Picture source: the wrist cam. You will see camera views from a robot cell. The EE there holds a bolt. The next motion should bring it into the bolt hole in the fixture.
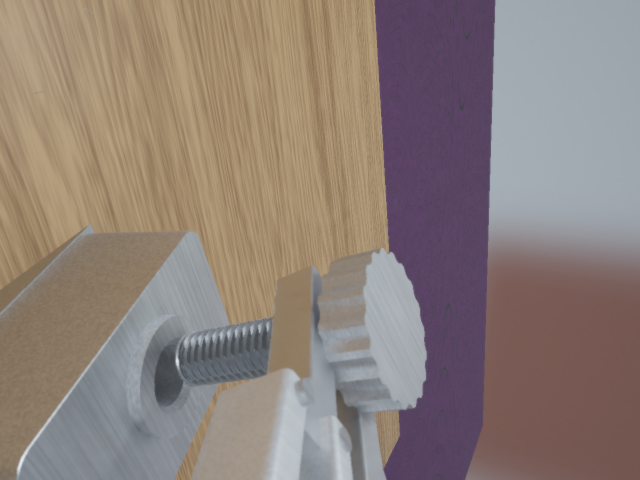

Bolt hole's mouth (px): (175,375)
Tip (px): (192,359)
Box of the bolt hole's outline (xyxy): [158, 344, 190, 407]
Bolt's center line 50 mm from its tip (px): (343,335)
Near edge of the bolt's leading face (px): (174,358)
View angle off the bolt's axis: 48°
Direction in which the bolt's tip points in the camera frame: [-0.86, 0.22, 0.45]
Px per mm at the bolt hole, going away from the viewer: 1.8
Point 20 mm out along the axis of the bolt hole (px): (239,379)
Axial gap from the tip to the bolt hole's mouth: 3.0 mm
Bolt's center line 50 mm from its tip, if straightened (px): (359,367)
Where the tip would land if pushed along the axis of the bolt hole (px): (183,358)

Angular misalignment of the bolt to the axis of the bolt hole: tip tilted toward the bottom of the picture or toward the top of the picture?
Down

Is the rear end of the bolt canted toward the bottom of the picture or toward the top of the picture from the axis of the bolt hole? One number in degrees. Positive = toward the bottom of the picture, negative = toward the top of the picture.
-9

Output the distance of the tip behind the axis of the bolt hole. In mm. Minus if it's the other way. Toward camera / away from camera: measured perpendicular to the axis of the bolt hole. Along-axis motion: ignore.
3.3

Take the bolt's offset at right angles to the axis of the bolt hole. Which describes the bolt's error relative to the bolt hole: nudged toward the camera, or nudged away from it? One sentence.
It's nudged away from the camera.

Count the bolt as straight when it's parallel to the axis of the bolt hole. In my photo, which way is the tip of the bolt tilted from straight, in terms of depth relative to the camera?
Away from the camera

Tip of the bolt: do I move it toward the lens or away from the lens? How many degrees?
Toward the lens, 13°
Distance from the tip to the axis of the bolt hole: 5.9 mm
